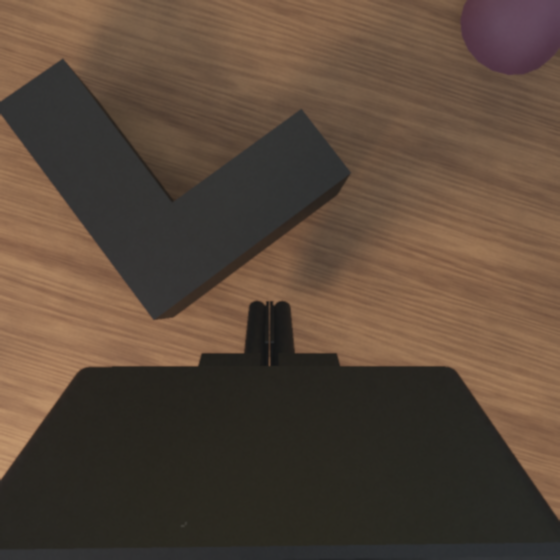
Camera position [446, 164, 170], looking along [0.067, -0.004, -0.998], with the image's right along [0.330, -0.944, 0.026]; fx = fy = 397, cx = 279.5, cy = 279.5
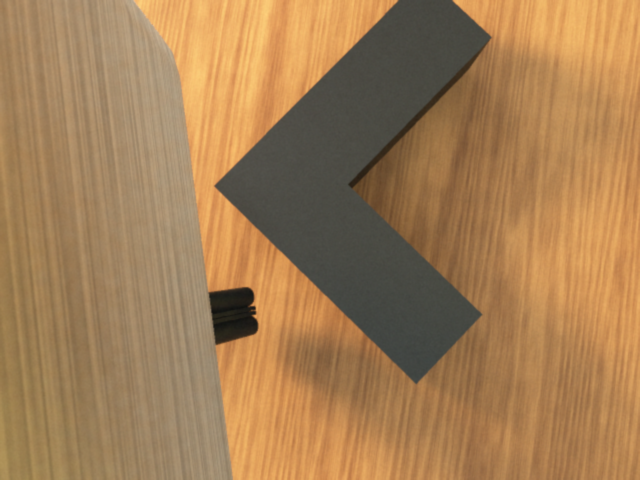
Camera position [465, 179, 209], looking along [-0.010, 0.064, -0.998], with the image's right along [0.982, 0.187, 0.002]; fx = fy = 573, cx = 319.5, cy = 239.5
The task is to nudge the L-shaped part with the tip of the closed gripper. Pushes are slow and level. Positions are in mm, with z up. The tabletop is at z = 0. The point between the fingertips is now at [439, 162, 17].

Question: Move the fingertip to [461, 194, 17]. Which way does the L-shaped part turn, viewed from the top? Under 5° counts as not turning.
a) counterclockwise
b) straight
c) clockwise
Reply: b

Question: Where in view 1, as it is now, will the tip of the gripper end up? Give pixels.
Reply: [208, 241]

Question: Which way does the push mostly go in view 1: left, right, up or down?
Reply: up

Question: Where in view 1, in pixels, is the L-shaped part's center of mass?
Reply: [175, 198]

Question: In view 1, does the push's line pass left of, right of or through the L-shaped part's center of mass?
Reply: Through it

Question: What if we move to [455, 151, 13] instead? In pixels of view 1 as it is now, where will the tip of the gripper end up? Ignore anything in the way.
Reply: [309, 293]

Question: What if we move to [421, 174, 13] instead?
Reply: [224, 355]
